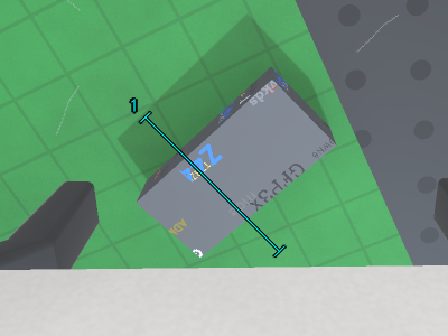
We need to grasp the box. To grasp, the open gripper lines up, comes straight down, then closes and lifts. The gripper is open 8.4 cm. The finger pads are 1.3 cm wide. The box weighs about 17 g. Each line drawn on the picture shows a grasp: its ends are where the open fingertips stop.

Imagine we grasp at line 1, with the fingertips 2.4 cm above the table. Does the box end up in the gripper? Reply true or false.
false
